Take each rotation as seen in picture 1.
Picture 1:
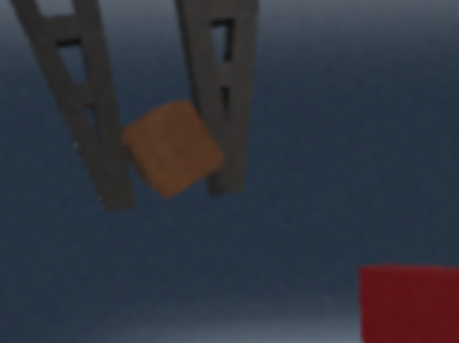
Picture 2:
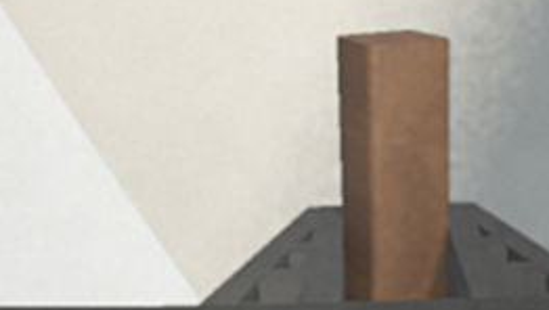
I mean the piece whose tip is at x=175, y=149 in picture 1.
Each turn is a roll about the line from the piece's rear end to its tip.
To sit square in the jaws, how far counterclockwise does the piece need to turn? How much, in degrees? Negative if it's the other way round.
-23
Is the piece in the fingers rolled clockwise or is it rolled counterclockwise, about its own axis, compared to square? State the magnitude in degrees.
Counterclockwise, 23°
